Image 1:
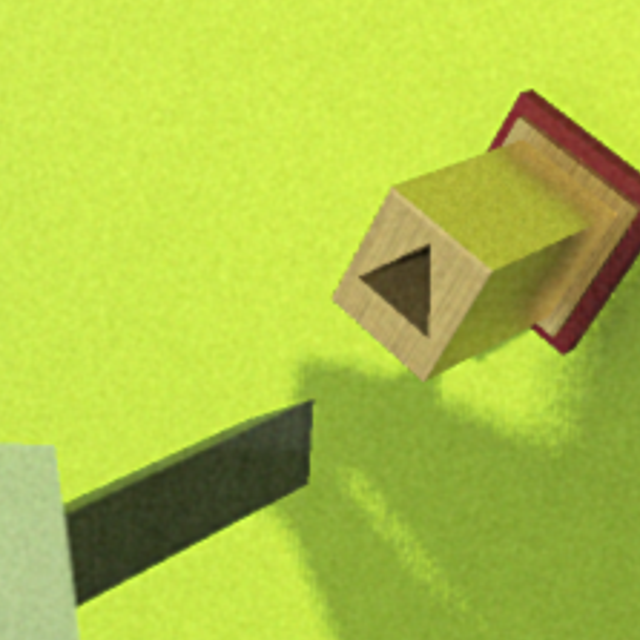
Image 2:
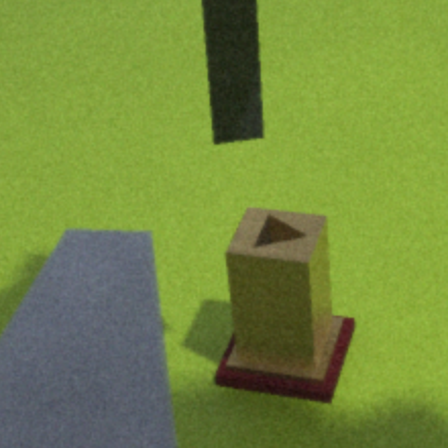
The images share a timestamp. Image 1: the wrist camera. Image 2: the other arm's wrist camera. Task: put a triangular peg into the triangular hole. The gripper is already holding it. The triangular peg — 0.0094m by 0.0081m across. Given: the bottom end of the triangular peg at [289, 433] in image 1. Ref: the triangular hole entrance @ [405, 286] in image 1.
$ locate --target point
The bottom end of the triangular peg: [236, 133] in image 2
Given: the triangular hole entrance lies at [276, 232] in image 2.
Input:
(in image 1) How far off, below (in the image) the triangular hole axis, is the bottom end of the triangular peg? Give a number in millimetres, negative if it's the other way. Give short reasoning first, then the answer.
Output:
Tip at [289, 433], triangular hole at [405, 286]
Gap along the axis ≈ 28.8 mm
Pushed straight in, it lands at [445, 354]
Its miss has a component of 78.2 px toward the bottom of the picture
Scale that way ≈ 8.76 px/mm
Offset = 78.2 / 8.76 = 8.9 mm
=> +8.9
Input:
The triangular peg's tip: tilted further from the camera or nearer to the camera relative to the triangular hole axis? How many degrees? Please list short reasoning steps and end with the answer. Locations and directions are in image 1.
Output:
If it were straight, the triangular peg would be seen about 44° from end-on
It's seen about 42° from end-on
Its tail end leans 44 - 42 = 2° nearer to the camera, so its tip points further from the camera
=> further, 2°
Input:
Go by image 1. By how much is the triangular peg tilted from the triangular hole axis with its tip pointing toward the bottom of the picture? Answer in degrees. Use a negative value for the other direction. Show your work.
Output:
Tip at [289, 433]
20 mm back along its center line: [157, 498]
If it were straight, that would be at [155, 502]
The difference has a component of 3.3 px toward the top of the picture
At about 10.98 px/mm, that's 3.3 / 10.98 = 0.3 mm
Its tail end leans asin(0.3 / 20) = 1° that way, so its tip points toward the bottom of the picture
=> +1
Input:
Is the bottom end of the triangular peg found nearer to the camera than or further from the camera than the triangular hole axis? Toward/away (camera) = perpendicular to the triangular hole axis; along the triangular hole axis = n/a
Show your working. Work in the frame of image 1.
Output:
Image 1: tip at [289, 433], triangular hole at [405, 286]
Image 2: tip at [236, 133], triangular hole at [276, 232]
Let g be the gap along the axis, d the offset away from image 1's camera, and s the offset downward in image 1
s ≈ 8.9 mm
In image 1 it looks 16.5 mm out along the axis: 0.61 g + 0.79 d - 0.03 s = 16.5
In image 2 it looks -5.9 mm across the axis (right is positive): -0.69 d - 0.73 s = -5.9
Solving: g = 28.6 mm, d = -0.9 mm
=> nearer
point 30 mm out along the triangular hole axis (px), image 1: [238, 359]
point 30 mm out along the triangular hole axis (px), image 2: [266, 106]
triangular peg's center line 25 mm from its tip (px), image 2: [228, 11]
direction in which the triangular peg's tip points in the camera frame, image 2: [0.04, 0.83, 0.56]
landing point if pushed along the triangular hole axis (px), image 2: [248, 255]
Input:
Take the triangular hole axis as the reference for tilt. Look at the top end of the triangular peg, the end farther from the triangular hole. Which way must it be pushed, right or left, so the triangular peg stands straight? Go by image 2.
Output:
Left
